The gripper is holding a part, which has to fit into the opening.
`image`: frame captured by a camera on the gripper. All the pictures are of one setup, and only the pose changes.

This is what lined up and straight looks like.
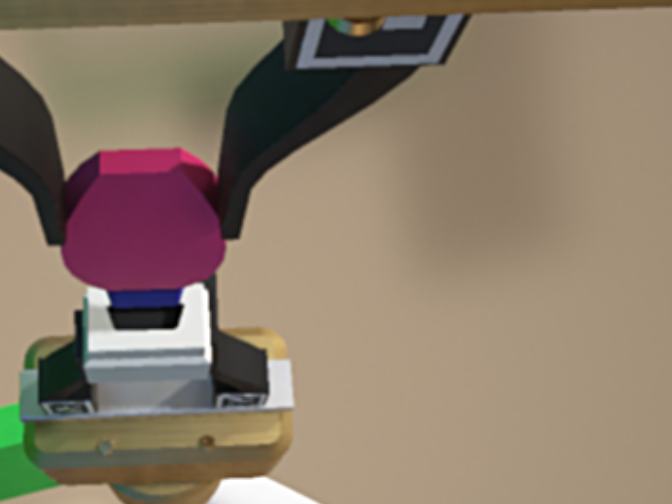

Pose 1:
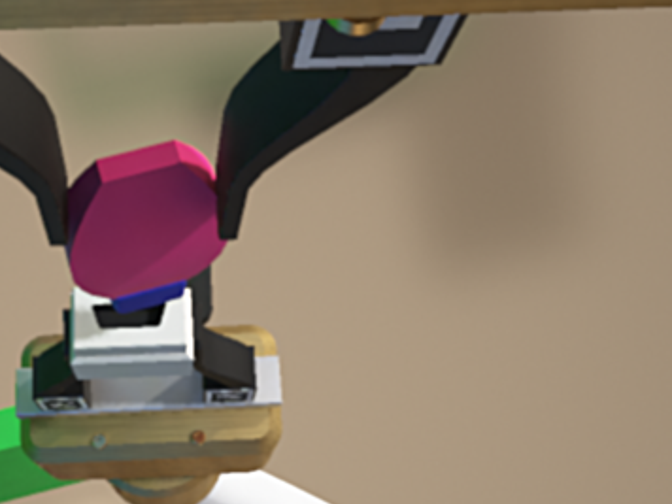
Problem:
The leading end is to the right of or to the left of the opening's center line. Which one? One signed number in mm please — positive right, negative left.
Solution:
5
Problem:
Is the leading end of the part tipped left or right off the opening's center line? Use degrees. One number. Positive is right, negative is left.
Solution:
0
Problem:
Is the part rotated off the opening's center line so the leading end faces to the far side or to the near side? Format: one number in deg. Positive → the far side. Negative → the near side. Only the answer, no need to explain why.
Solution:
0
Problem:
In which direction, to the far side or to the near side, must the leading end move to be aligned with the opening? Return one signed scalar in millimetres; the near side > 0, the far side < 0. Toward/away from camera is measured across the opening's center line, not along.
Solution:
-3
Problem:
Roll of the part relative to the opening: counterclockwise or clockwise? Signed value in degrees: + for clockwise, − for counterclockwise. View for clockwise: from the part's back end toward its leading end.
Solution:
-13
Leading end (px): [148, 293]
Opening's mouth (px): [129, 315]

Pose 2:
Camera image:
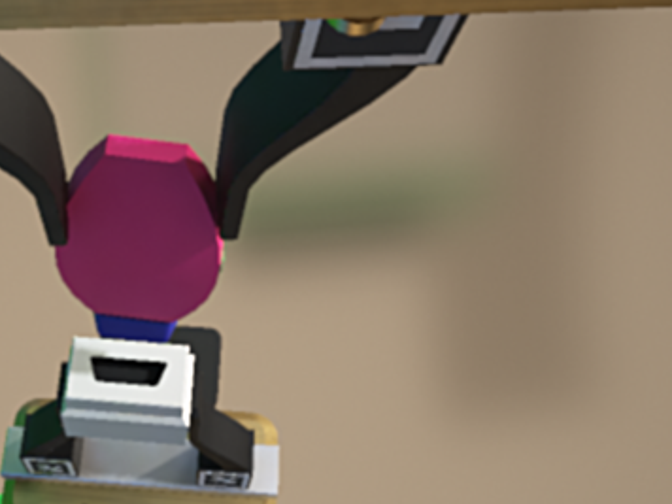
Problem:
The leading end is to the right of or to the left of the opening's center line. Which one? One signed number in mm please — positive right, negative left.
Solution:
2
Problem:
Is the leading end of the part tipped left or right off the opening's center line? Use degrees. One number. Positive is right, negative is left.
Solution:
-3
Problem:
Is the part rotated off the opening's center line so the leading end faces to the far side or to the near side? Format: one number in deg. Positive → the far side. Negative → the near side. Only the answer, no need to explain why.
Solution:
-3
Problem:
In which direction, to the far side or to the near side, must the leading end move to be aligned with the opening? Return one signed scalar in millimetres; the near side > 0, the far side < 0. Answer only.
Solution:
1
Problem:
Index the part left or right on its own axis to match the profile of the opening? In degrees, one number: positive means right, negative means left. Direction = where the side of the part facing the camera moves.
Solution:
2
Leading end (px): [133, 328]
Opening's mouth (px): [127, 371]

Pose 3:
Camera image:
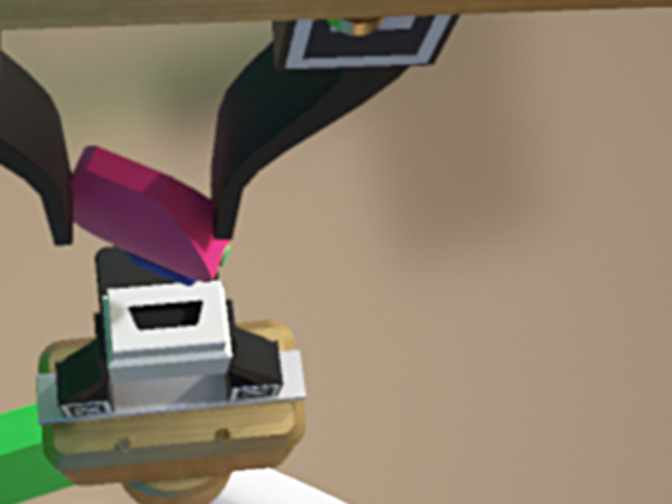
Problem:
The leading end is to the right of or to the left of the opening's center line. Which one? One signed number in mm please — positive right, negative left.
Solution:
-1
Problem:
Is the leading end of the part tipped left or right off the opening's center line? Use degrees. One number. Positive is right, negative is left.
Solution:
7
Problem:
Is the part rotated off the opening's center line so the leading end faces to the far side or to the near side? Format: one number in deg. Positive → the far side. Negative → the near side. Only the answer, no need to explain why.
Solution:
10
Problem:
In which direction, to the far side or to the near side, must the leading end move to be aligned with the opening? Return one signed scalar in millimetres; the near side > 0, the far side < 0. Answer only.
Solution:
4
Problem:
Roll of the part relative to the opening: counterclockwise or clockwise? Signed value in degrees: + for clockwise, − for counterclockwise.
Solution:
31
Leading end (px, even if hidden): [166, 262]
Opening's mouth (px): [166, 315]

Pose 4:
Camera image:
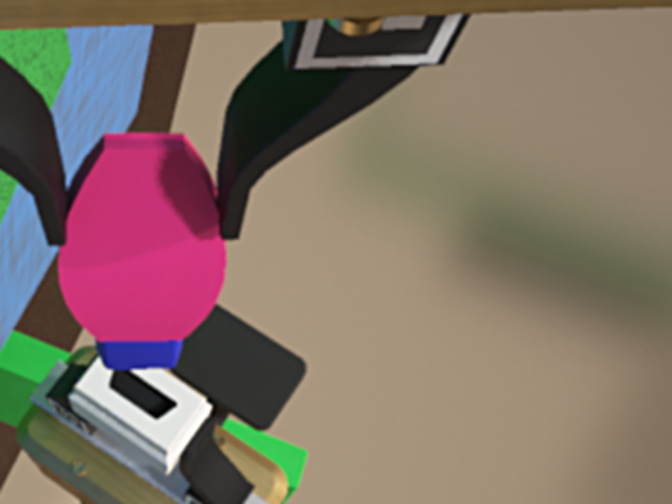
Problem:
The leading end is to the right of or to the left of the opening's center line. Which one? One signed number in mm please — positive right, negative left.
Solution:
0
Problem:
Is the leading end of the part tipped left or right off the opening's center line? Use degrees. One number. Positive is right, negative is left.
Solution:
-1
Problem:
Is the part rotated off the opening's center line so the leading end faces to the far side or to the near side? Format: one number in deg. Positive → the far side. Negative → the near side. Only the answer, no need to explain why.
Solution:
-20
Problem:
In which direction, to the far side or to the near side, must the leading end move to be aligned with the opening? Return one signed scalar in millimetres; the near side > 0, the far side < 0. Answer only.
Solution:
0
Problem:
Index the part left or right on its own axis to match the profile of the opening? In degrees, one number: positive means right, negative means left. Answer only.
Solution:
-37
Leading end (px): [139, 357]
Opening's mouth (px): [139, 392]

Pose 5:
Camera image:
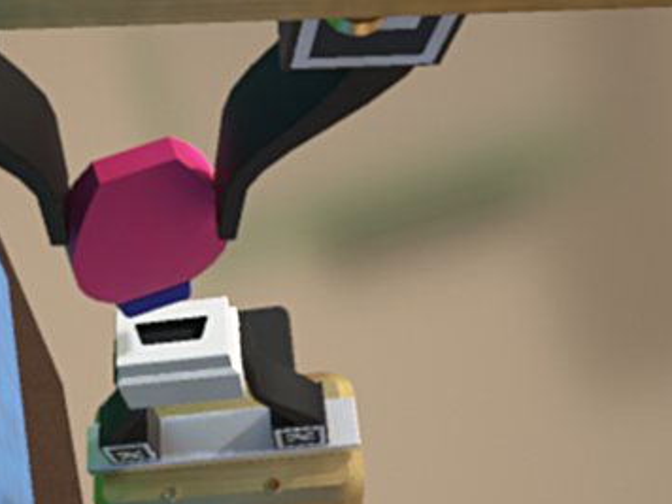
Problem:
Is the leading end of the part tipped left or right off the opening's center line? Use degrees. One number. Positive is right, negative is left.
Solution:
-5
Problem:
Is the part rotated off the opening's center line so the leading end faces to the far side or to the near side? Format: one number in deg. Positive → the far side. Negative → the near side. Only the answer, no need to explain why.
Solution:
11
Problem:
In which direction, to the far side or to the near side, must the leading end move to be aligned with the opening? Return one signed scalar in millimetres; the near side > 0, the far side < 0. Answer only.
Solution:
-4
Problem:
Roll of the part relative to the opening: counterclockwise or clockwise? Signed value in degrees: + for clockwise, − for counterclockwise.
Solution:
-16
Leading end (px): [154, 296]
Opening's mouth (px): [171, 330]

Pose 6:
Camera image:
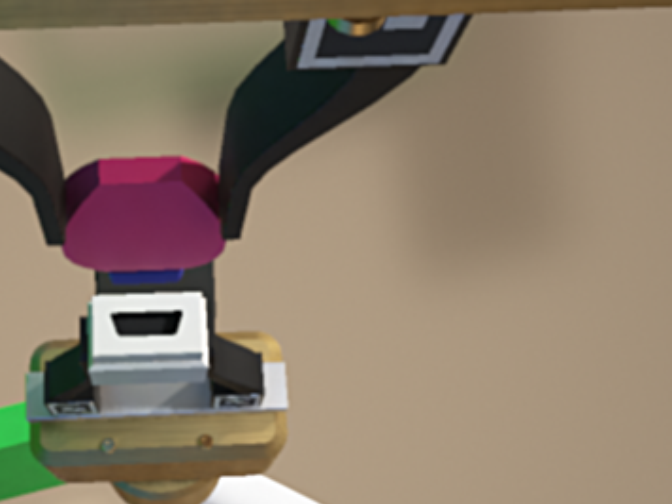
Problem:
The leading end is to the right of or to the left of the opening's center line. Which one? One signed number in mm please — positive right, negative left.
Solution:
0
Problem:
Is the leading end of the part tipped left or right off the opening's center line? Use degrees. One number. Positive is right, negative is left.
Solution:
0
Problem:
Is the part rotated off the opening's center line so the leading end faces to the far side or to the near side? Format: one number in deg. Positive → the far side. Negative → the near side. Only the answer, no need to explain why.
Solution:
7
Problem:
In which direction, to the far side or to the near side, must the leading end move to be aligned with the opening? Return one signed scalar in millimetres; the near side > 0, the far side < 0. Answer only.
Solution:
3
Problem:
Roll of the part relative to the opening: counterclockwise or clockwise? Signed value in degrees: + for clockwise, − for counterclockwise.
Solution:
0
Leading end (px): [145, 269]
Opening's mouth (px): [146, 323]

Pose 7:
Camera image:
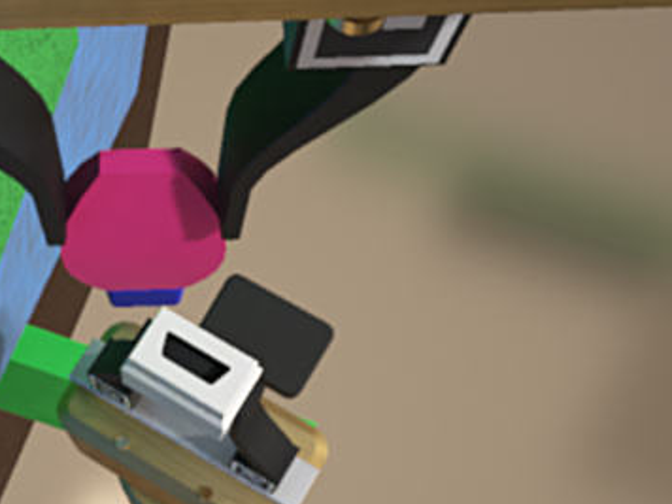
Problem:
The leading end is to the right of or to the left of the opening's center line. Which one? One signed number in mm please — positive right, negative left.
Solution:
-12
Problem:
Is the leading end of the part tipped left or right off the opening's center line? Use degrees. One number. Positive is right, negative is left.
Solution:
0
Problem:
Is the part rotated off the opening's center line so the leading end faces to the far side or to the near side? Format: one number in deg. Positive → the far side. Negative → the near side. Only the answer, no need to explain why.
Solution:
0
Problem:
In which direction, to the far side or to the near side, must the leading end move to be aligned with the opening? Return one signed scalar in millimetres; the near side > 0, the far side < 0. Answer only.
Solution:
7
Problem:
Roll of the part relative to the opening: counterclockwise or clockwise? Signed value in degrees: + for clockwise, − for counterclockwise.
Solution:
-34
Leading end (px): [145, 293]
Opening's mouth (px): [192, 359]
